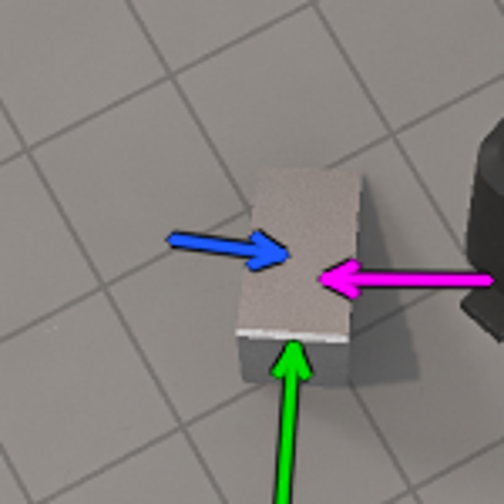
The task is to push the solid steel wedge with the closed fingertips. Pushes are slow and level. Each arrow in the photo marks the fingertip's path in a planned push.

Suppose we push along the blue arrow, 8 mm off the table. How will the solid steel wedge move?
It slides, and turns clockwise by about 35° (seen from above).

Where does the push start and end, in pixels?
From (173, 239) to (281, 254)
